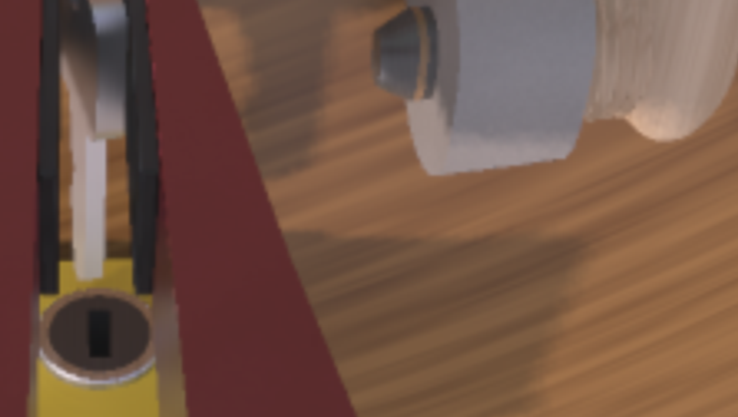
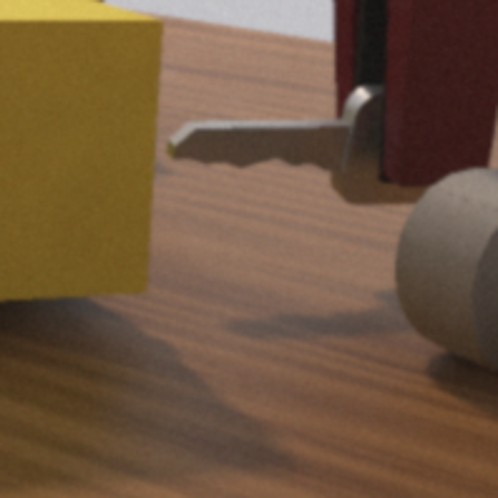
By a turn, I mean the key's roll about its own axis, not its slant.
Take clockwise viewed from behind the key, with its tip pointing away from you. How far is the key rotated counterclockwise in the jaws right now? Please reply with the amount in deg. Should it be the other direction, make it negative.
15

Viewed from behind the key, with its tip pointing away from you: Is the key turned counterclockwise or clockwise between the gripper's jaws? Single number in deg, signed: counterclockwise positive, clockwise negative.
15
